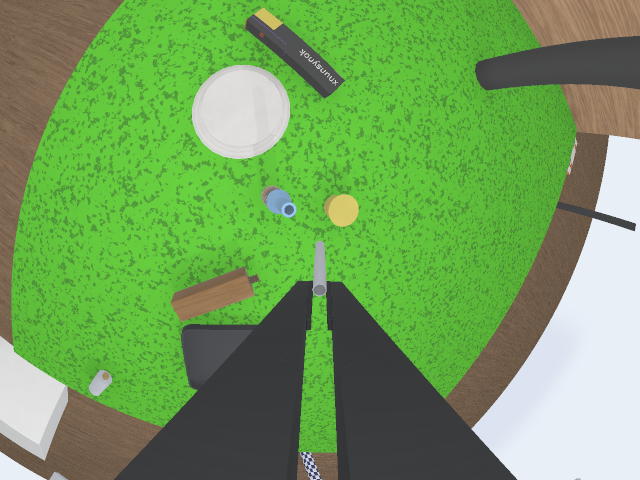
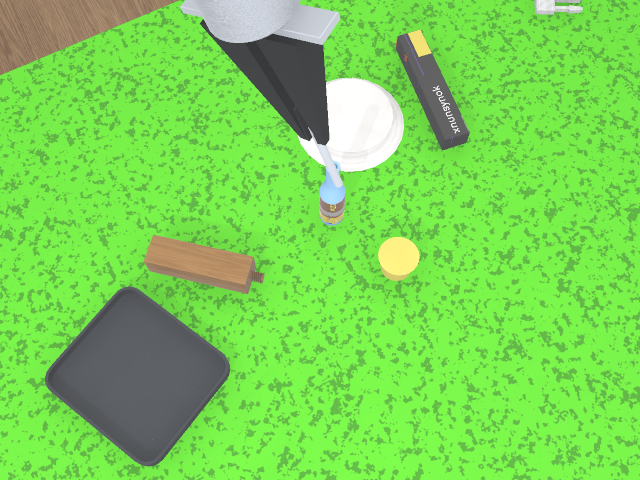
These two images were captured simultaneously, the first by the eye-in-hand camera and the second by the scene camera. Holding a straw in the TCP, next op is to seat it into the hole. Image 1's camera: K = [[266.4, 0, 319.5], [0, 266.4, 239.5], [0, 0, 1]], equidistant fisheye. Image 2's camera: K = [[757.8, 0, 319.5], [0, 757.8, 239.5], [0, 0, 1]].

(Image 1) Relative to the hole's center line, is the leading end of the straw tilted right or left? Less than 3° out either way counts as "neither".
right
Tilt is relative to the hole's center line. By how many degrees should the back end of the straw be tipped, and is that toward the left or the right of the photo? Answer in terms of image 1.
19°, toward the right.
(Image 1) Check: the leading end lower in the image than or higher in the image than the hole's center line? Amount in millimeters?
lower, 22.6 mm
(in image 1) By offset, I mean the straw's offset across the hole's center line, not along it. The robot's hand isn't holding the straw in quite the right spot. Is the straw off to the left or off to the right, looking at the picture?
It's off to the right.
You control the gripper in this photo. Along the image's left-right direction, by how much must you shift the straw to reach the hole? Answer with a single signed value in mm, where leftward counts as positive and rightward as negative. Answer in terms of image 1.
+16.9 mm
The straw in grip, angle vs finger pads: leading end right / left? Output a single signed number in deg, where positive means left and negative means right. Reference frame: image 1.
0
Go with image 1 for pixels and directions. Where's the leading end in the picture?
[320, 245]
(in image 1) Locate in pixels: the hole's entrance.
[289, 210]
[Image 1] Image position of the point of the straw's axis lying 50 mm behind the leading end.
[319, 272]
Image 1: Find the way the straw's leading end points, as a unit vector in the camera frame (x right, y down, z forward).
[0.00, -0.28, 0.96]
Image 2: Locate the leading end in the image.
[338, 184]
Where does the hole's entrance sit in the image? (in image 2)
[333, 166]
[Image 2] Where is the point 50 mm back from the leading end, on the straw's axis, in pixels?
[321, 145]
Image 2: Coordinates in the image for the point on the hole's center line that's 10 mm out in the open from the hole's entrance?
[333, 161]
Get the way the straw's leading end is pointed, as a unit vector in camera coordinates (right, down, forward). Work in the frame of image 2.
[0.28, 0.51, 0.82]
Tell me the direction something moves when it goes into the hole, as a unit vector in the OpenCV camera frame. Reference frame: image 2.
[0.00, 0.38, 0.93]
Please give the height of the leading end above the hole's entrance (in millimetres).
24.2 mm
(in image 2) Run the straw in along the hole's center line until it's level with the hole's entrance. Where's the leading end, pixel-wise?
[338, 197]
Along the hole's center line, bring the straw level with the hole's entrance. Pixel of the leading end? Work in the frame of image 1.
[310, 236]
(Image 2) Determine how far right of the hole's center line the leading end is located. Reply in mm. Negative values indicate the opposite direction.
+5.2
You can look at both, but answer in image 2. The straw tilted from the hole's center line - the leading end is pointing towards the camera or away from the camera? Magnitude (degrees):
towards, 9°
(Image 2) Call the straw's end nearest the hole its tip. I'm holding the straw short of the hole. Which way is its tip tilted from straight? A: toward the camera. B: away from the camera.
A
